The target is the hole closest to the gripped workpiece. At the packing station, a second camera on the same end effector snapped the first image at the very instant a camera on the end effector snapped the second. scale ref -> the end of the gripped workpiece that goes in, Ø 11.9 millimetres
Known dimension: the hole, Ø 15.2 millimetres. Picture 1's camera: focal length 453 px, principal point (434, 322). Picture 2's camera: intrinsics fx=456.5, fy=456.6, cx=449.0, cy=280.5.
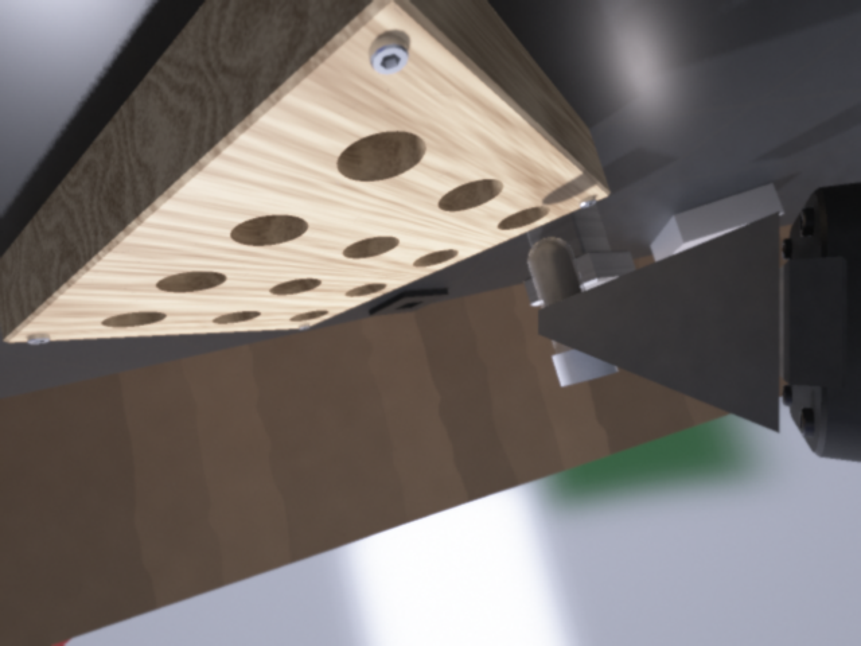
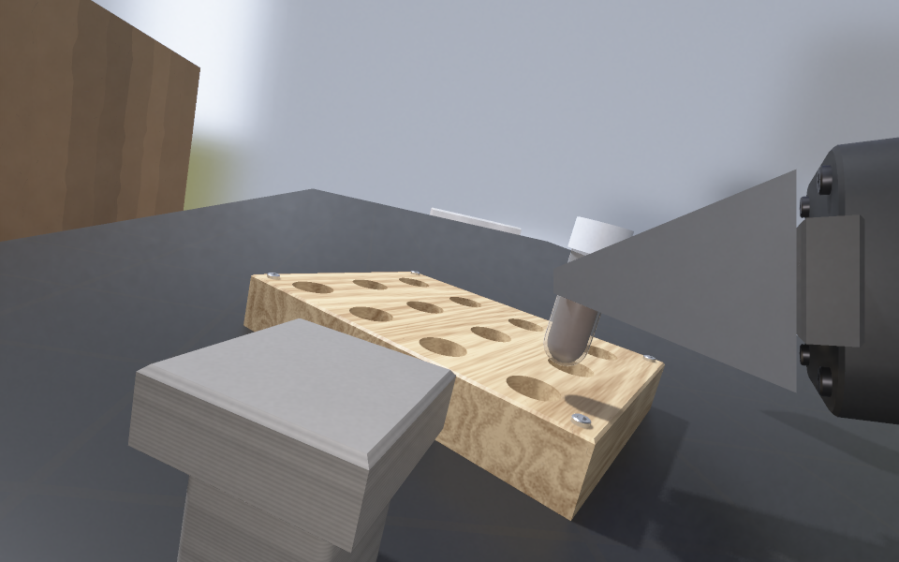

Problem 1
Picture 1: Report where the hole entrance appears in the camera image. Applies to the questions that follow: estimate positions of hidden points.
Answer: (523, 218)
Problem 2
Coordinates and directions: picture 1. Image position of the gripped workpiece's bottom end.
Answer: (544, 239)
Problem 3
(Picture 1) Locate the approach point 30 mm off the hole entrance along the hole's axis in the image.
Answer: (554, 321)
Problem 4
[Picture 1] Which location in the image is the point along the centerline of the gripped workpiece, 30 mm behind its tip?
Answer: (579, 347)
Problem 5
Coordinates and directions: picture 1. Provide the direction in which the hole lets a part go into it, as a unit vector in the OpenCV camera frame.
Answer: [-0.26, -0.96, 0.14]
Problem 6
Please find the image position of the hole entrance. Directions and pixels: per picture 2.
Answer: (533, 387)
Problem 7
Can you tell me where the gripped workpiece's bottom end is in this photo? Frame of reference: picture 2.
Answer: (559, 363)
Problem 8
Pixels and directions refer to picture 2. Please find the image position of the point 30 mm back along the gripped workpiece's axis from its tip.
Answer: (594, 255)
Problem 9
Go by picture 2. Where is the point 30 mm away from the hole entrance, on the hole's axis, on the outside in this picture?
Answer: (563, 281)
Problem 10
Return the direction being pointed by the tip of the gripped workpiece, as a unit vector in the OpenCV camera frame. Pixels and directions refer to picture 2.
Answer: [-0.26, 0.95, 0.17]
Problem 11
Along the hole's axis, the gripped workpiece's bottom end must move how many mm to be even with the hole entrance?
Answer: 8.4 mm
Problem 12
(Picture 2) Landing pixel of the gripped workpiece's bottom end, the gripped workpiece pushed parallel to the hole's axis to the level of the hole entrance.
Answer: (551, 392)
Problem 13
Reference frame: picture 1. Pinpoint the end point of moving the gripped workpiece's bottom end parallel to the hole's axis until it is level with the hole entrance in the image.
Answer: (535, 210)
